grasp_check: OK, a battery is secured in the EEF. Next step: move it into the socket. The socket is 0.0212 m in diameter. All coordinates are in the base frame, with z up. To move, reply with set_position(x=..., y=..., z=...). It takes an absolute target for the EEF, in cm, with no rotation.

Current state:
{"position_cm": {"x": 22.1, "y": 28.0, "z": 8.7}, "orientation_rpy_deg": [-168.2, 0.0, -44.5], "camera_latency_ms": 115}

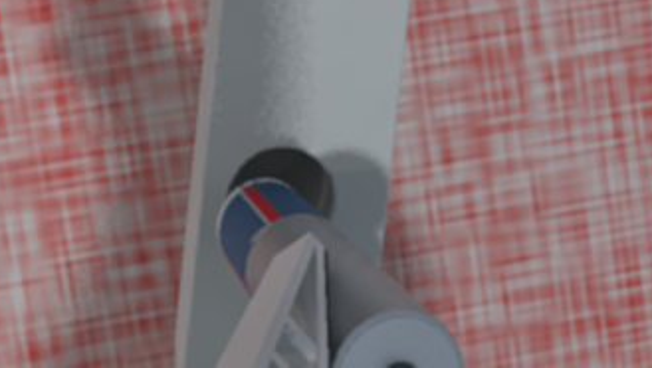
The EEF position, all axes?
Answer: {"x": 22.1, "y": 28.0, "z": 8.7}
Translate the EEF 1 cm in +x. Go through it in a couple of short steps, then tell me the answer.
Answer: Now at {"x": 22.1, "y": 28.0, "z": 8.7}
Move by {"x": 1.0, "y": 0.0, "z": 0.0}
x: 22.1 + 1.0 = 23.1
y: 28.0 + 0.0 = 28.0
z: 8.7 + 0.0 = 8.7
So: set_position(x=23.1, y=28.0, z=8.7)
